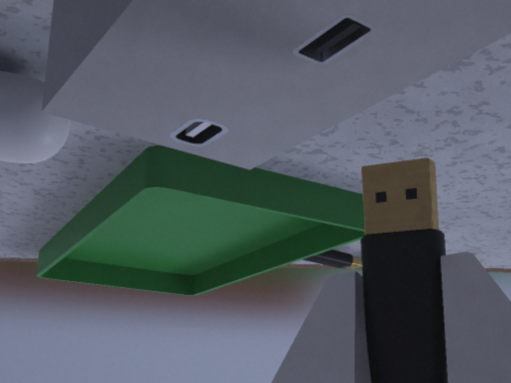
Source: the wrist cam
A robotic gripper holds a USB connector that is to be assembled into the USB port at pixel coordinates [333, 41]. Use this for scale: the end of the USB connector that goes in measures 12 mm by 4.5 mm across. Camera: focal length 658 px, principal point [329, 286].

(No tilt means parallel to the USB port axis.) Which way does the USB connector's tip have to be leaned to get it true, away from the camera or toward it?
Away
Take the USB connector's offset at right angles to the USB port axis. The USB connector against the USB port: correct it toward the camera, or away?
toward the camera
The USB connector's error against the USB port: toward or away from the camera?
Away
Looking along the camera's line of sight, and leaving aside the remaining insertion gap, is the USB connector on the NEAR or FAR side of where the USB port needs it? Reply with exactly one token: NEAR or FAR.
FAR
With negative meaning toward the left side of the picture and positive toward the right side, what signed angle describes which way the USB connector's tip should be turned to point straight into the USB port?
+4°
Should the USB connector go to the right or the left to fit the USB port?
It should go to the left.
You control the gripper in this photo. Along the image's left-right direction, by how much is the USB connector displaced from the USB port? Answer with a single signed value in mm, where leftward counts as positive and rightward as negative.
-11 mm
